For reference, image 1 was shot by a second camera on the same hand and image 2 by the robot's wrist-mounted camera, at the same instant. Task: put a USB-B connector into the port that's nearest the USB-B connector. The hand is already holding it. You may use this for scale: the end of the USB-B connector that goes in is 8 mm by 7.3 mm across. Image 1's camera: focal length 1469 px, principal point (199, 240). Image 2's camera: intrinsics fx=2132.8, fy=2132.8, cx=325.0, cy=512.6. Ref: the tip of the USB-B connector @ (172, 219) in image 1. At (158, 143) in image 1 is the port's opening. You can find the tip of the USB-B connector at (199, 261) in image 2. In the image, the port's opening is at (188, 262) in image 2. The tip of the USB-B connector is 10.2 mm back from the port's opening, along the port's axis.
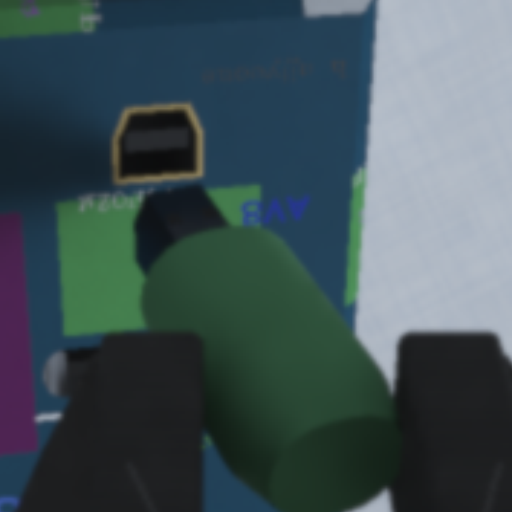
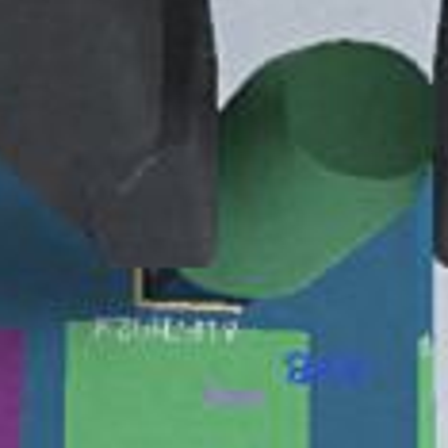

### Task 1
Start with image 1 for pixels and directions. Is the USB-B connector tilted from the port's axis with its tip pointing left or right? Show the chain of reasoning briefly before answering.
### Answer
Tip at (172, 219)
30 mm back along its center line: (293, 402)
If it were straight, that would be at (231, 409)
The difference has a component of 61.9 px right
At about 12.47 px/mm, that's 61.9 / 12.47 = 5.0 mm
Its tail end leans asin(5.0 / 30) = 10° that way, so its tip points left
Answer: left

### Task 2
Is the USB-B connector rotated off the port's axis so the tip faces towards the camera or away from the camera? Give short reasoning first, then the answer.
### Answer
If it were straight, the USB-B connector would be seen about 32° from end-on
It's seen about 36° from end-on
Its tail end leans 36 - 32 = 4° away from the camera, so its tip points towards the camera
Answer: towards

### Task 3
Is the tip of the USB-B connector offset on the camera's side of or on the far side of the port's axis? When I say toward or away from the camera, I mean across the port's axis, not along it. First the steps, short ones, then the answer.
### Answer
Image 1: tip at (172, 219), port at (158, 143)
Image 2: tip at (199, 261), port at (188, 262)
Let g be the gap along the axis, d the offset away from image 1's camera, and s the offset to the right in image 1
s ≈ -0.9 mm
In image 1 it looks 7.4 mm out along the axis: 0.49 g + 0.87 d + 0.01 s = 7.4
In image 2 it looks 0.4 mm out along the axis: 0.31 g - 0.79 d + 0.53 s = 0.4
Solving: g = 10.1 mm, d = 2.8 mm
Answer: far side
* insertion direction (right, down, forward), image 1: [-0.17, -0.52, 0.84]
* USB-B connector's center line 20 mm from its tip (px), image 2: (275, 191)
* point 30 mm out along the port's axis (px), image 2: (233, 148)
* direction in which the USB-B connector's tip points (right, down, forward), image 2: [-0.34, 0.16, 0.93]
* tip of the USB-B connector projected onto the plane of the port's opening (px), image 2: (186, 294)
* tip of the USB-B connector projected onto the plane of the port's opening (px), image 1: (156, 169)
